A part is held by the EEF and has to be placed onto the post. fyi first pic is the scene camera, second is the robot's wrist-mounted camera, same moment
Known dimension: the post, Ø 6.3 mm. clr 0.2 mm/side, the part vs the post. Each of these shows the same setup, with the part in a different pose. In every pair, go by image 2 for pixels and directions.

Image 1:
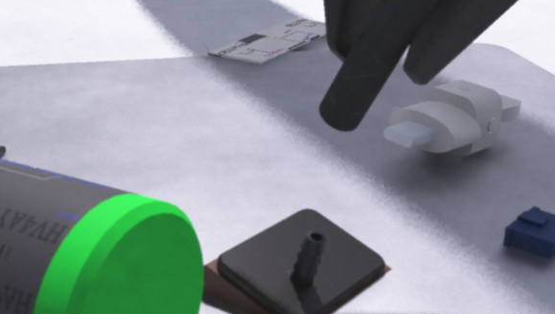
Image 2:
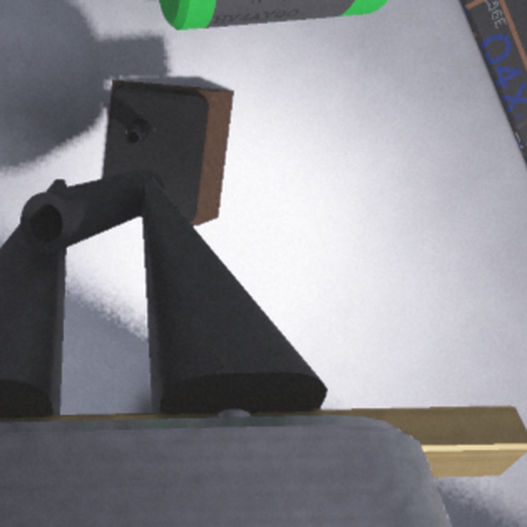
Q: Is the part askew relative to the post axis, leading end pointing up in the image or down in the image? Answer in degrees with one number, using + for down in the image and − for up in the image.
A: 8
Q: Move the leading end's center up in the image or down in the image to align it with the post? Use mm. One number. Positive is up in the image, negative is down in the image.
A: 7.2
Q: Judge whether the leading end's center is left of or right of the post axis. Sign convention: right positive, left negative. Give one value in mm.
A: 7.4
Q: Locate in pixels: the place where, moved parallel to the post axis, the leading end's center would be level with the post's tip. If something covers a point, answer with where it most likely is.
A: (158, 162)

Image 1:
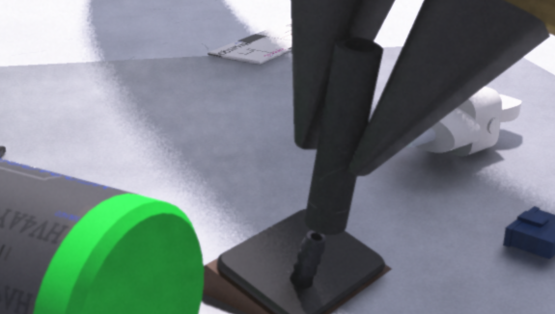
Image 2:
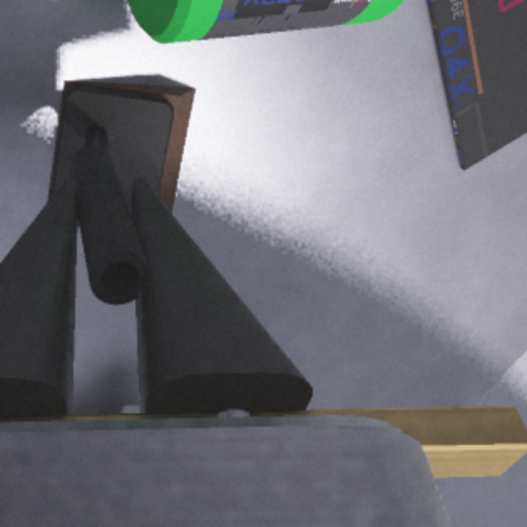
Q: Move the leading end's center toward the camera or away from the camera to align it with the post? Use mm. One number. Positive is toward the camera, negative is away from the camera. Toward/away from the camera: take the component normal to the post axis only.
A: -0.2
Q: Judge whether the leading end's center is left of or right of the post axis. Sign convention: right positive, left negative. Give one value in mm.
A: -1.2
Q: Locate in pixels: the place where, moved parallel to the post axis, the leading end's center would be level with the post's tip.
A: (91, 157)

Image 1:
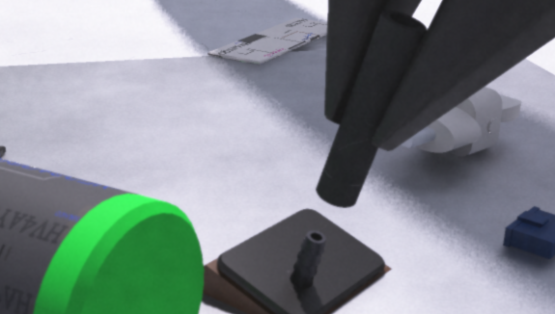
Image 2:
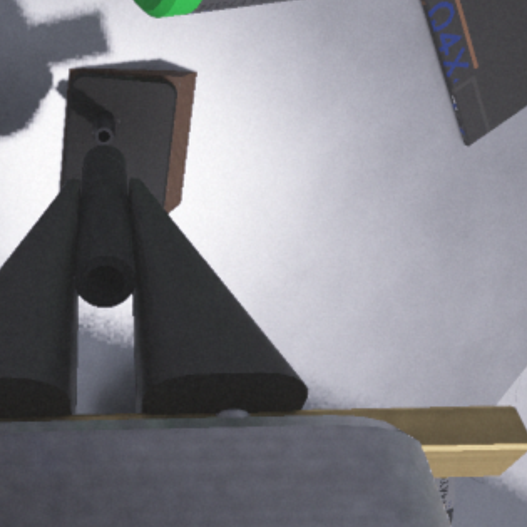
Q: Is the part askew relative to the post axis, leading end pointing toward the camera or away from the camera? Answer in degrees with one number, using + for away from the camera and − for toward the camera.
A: -5
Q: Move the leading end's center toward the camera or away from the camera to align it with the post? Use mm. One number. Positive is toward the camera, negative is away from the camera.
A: 3.5
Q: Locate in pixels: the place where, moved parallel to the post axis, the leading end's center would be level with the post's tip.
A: (104, 149)
